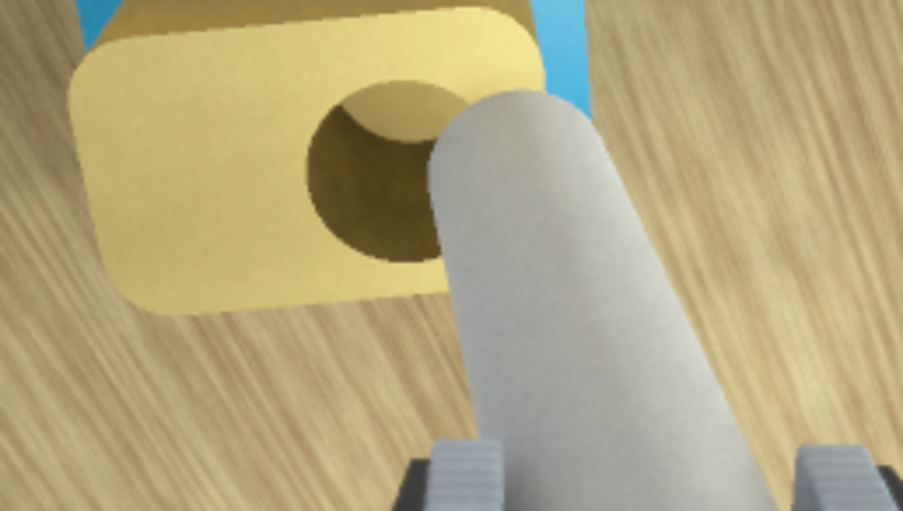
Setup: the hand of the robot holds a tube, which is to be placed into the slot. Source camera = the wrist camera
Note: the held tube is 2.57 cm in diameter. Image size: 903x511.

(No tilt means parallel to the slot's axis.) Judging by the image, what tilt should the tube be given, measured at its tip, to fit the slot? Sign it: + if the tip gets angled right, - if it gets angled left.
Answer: 5°
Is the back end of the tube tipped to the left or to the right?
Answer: right
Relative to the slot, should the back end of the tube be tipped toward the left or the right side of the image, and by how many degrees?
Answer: Toward the left side, 5 degrees
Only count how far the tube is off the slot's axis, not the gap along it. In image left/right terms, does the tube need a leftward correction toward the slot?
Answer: Yes
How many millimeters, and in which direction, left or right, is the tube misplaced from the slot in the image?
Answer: 16.1 mm, right
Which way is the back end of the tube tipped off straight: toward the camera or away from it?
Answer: The back end is tipped away from the camera.
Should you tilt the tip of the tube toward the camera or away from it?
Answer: away
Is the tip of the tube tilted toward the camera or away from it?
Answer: toward
